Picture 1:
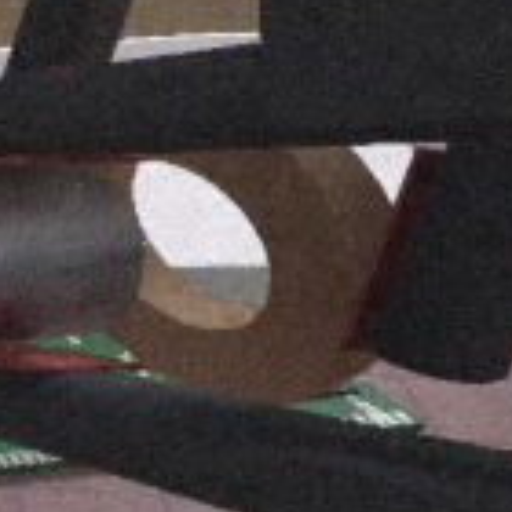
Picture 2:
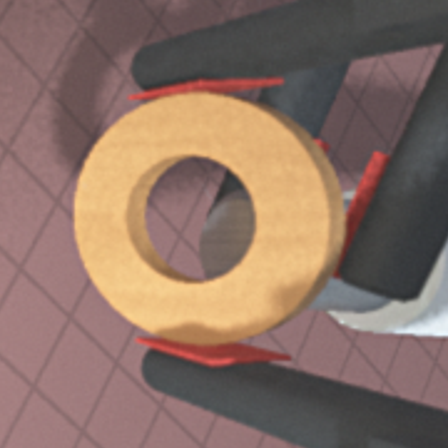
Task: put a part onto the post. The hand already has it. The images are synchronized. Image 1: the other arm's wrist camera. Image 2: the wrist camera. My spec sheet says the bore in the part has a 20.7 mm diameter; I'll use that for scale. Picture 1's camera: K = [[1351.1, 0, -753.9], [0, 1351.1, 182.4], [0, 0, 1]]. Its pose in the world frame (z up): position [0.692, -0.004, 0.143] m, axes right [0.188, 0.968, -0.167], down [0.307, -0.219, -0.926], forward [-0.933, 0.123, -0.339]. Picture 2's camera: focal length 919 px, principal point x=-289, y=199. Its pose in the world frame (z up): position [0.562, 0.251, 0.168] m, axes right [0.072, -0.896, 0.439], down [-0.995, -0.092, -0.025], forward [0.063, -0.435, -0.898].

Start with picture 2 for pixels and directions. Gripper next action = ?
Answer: Tilt the part's tail end 6° toward the top of the picture and 21° further from the camera, pivoting on its leading end. Shift the part 4.2 mm toward the bottom of the picture and 1.0 mm further from the camera. Then guide it straight on.
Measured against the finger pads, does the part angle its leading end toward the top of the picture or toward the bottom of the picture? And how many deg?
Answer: 0°
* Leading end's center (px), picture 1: x=176, y=245
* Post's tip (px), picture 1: x=87, y=247
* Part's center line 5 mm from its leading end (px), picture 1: x=210, y=226
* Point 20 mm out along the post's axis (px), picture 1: x=237, y=237
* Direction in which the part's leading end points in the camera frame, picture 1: [-0.89, 0.41, -0.18]
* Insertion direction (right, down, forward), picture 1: [-0.98, 0.05, -0.18]
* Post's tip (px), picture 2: x=235, y=245
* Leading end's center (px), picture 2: x=206, y=217
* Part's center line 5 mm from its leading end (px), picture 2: x=190, y=218
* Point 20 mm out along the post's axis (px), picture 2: x=134, y=236
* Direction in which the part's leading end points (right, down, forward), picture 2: [0.81, -0.04, 0.59]
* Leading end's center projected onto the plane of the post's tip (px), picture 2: x=242, y=221
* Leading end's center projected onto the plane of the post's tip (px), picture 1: x=118, y=249
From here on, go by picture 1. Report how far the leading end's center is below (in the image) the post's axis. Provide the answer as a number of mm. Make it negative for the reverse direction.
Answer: 0.4
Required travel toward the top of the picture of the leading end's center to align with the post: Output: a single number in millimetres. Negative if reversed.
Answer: 0.4
